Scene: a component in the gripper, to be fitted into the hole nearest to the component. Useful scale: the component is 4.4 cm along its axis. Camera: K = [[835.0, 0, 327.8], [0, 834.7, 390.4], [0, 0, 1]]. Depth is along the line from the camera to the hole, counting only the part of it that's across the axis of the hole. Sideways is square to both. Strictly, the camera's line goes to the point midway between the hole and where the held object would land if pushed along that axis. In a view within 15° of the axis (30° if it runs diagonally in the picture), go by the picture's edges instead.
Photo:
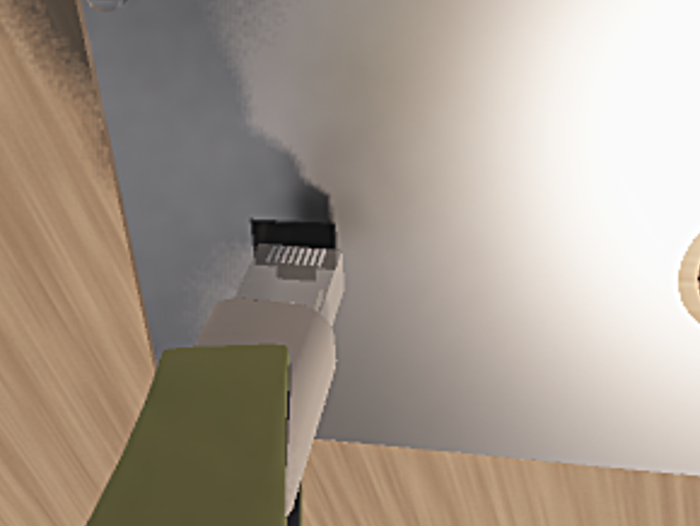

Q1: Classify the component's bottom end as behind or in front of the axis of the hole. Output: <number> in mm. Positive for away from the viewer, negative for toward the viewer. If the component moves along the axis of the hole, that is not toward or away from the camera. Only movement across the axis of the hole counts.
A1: -2.6
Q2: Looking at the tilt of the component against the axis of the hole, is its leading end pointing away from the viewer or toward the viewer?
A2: toward
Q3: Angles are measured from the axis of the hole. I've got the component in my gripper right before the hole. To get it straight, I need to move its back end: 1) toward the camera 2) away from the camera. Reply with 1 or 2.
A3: 1
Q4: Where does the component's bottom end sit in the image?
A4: (302, 265)
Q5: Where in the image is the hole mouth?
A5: (294, 244)
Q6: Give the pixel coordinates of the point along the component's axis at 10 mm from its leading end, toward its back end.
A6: (284, 312)
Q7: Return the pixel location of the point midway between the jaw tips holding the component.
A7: (238, 421)
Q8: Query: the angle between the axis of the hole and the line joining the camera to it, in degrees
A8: 32°
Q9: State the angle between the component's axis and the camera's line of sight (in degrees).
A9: 41°
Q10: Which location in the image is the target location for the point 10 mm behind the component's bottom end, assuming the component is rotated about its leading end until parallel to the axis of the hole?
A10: (286, 304)
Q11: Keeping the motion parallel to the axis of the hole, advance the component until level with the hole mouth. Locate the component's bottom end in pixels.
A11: (314, 236)
